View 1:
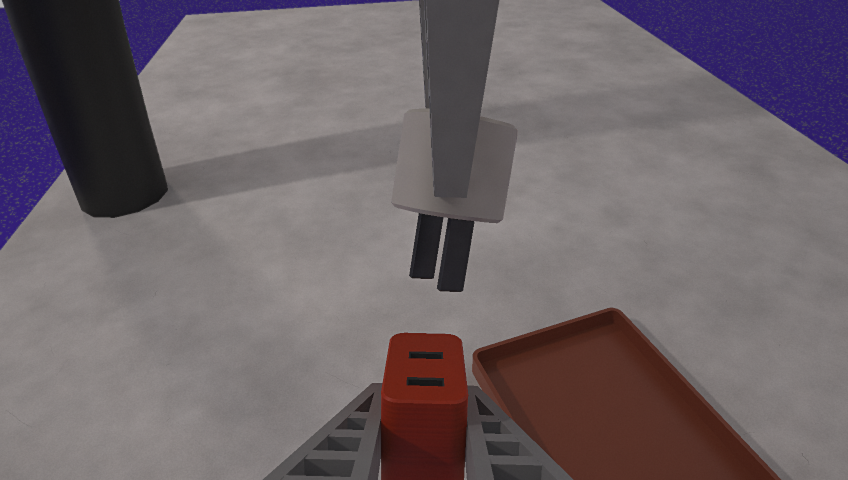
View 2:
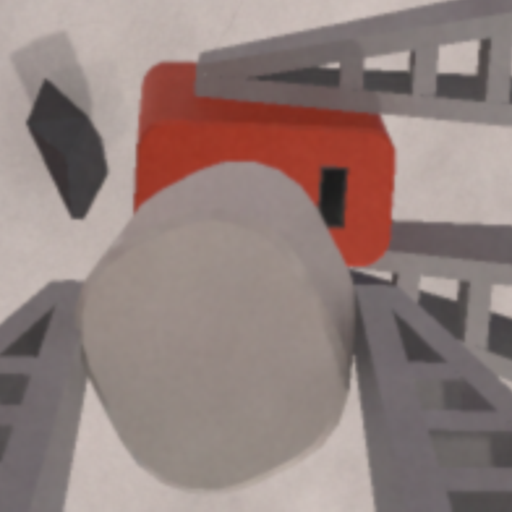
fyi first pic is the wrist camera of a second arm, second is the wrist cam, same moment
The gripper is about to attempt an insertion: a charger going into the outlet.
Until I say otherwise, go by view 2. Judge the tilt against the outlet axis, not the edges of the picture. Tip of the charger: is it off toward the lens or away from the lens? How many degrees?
Away from the lens, 9°
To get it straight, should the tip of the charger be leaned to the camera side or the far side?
Lean it 9° to the camera side.
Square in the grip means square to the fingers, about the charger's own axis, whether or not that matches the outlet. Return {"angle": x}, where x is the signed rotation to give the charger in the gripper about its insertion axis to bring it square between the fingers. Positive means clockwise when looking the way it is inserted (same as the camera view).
{"angle": 29}
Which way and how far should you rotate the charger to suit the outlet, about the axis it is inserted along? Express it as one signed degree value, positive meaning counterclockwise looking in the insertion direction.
-31°
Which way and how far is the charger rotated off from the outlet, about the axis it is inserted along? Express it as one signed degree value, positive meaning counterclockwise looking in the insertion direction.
+31°
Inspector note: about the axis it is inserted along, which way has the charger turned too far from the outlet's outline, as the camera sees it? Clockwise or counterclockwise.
counterclockwise
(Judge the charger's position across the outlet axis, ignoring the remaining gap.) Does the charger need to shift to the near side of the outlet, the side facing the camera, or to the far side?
far
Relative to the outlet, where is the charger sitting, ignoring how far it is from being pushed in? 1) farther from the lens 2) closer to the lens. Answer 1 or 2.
2
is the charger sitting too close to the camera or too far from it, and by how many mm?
too close to the camera, 3 mm
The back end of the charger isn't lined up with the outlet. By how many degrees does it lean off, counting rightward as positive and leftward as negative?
-8°
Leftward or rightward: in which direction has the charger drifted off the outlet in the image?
Leftward
